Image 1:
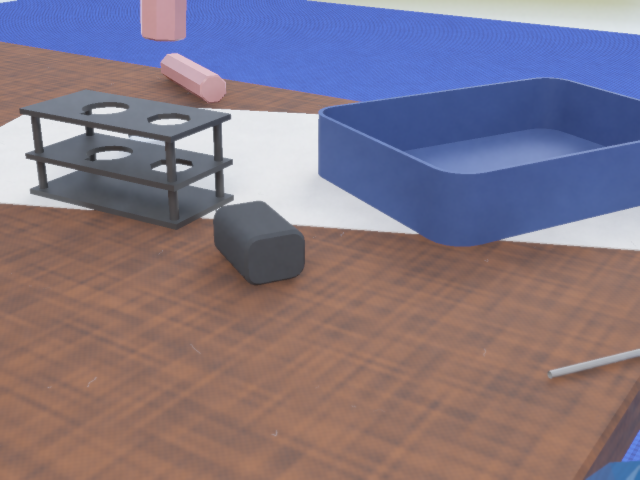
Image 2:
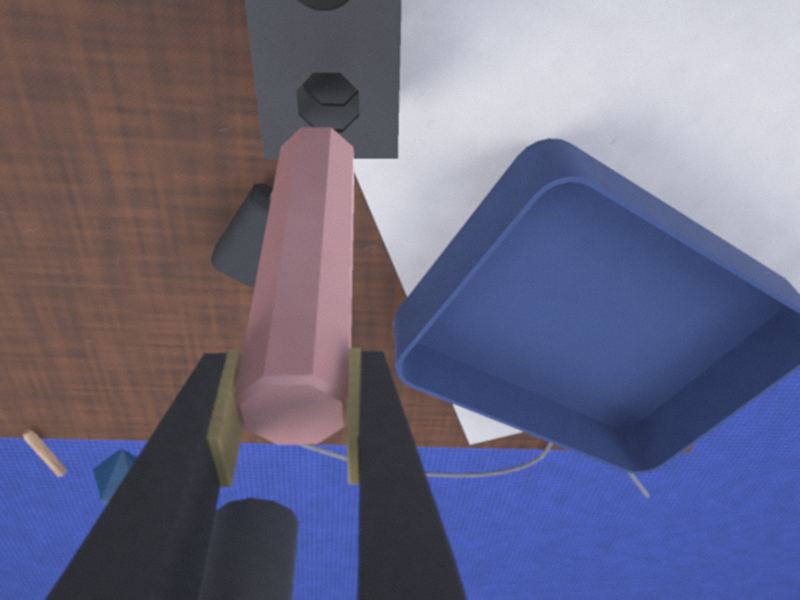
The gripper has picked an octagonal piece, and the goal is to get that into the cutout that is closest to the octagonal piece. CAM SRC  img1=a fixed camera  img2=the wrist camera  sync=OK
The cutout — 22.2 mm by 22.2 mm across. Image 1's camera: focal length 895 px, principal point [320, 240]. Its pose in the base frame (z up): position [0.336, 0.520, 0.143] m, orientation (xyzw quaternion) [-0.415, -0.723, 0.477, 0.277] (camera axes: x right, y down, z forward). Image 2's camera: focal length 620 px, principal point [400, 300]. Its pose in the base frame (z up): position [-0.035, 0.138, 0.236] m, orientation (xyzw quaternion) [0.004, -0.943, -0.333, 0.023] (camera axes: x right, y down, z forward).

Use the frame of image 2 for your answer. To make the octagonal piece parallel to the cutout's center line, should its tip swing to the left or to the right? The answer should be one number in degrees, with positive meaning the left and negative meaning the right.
-1
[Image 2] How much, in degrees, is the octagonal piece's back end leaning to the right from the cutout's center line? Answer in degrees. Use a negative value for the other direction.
1
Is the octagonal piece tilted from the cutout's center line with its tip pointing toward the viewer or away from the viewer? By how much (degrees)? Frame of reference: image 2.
4° toward
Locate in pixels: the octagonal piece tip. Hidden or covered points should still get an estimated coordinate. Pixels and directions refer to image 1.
[163, 37]
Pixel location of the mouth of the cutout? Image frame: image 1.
[168, 118]
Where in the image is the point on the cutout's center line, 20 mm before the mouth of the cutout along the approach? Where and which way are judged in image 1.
[166, 81]
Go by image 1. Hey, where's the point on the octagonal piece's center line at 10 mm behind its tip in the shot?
[163, 17]
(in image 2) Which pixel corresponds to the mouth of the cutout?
[328, 103]
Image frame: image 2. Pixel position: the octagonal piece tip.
[318, 158]
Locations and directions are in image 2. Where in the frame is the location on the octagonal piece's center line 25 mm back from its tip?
[313, 204]
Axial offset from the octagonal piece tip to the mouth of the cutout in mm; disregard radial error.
42.6 mm
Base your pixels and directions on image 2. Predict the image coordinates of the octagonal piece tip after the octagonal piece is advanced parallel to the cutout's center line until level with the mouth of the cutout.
[325, 104]
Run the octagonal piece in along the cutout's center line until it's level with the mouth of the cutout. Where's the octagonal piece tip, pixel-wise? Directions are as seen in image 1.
[168, 119]
